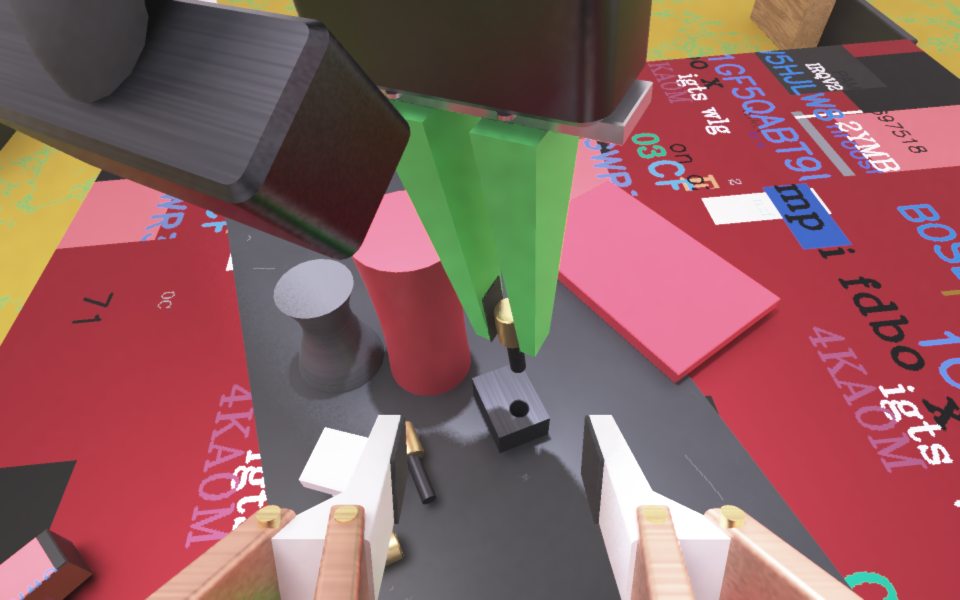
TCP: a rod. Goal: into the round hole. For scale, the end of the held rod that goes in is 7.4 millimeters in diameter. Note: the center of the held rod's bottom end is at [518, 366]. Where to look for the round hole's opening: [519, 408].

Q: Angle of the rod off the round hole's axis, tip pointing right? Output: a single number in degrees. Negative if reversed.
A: 5

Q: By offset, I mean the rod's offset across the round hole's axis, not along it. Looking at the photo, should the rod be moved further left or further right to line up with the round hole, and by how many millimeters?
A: Further right, 1 mm

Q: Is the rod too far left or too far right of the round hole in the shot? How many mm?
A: Left, 1 mm
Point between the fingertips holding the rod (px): [512, 335]
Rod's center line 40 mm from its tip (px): [509, 312]
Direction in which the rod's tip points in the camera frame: [0.14, 0.64, 0.76]
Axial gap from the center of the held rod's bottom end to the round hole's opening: 39 mm
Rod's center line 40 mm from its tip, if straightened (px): [519, 312]
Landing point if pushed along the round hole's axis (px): [517, 408]
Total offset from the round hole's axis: 1 mm
